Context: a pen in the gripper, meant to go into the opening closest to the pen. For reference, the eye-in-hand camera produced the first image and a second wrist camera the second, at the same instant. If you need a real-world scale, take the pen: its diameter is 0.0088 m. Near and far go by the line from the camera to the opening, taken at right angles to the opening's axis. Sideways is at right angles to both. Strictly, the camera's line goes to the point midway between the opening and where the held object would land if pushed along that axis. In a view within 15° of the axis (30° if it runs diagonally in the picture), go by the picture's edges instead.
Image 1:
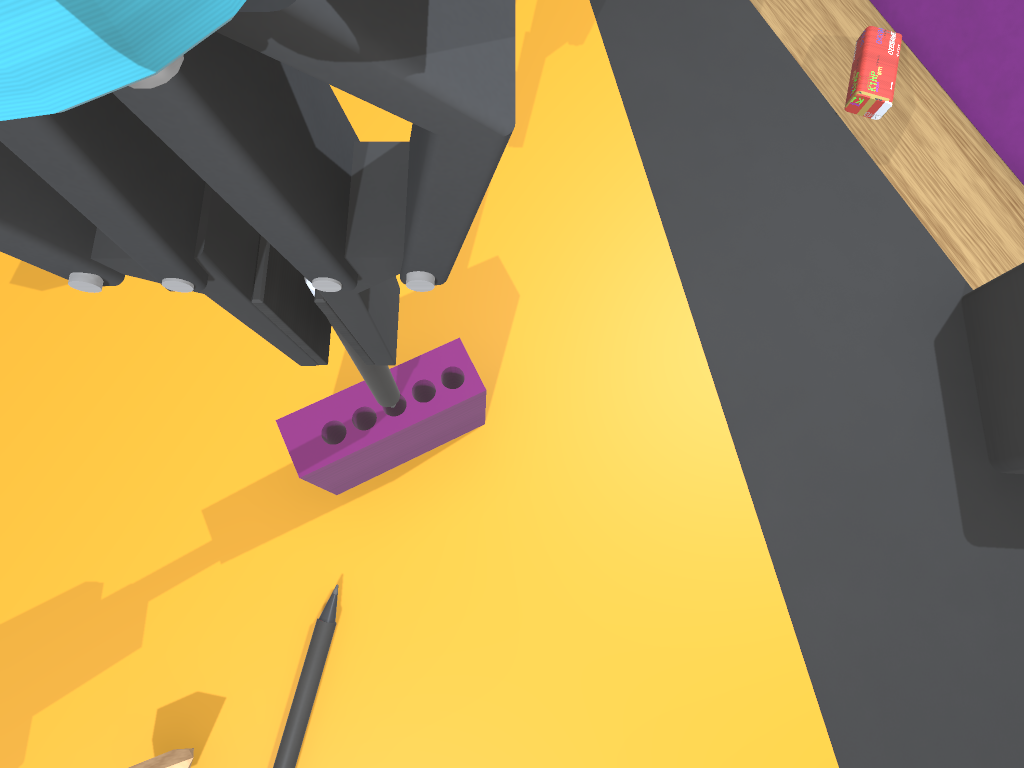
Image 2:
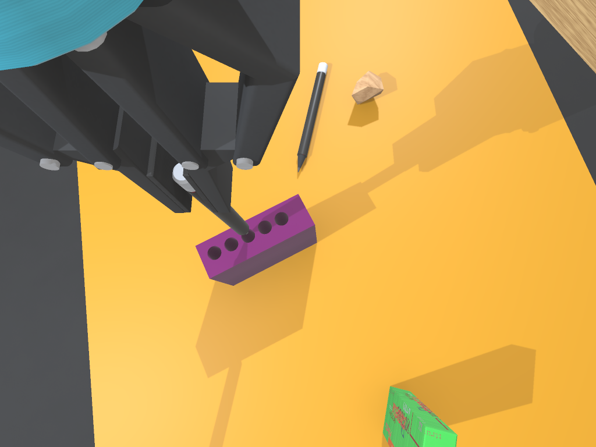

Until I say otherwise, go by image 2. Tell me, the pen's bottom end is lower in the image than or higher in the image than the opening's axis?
Higher
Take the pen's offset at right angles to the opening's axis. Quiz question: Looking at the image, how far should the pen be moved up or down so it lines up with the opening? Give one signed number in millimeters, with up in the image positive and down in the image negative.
-1.3 mm
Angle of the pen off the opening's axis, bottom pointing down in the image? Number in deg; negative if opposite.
-1
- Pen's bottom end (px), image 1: [393, 406]
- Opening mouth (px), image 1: [394, 404]
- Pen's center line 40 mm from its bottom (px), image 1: [377, 374]
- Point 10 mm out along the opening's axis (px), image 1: [390, 398]
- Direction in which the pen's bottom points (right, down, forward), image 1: [-0.05, 0.30, 0.95]
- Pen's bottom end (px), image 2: [247, 233]
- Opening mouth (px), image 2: [248, 235]
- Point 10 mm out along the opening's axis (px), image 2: [244, 232]
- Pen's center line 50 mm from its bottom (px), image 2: [227, 214]
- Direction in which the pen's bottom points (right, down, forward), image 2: [0.08, 0.23, 0.97]
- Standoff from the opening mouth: 1.7 mm
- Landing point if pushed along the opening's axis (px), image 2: [248, 233]
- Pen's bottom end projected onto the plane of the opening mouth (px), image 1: [394, 407]
